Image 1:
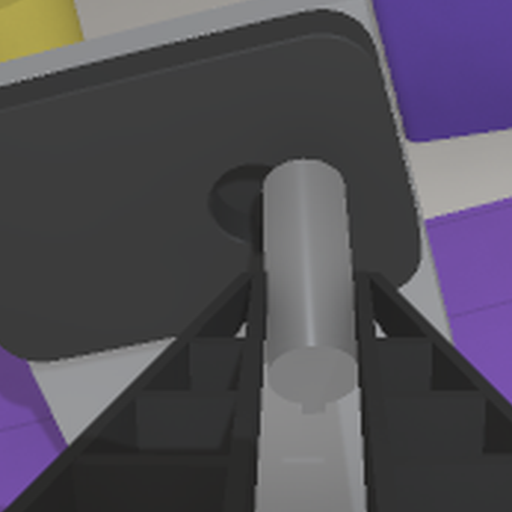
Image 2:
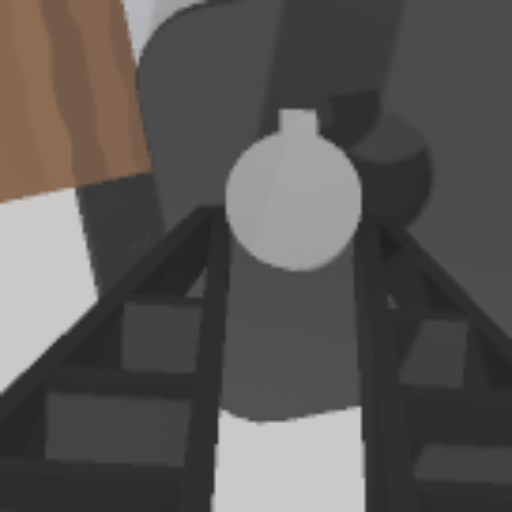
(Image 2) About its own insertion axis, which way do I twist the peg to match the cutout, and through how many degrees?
Counterclockwise, through 14 degrees.
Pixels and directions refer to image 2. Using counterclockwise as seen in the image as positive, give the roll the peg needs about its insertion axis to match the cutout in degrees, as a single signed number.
14
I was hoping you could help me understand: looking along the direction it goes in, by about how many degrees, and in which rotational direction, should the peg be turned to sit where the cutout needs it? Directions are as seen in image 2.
14° counterclockwise
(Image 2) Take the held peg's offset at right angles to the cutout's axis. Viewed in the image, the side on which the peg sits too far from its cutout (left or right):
Left
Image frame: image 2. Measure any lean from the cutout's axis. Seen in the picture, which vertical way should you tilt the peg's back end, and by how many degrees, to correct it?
Down, 12°
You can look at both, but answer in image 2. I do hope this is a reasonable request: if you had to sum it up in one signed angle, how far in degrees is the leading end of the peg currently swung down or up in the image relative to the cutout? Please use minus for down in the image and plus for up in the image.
-12°
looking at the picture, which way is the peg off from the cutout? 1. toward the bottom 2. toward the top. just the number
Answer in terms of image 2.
1
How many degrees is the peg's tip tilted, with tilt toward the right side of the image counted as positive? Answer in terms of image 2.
2°
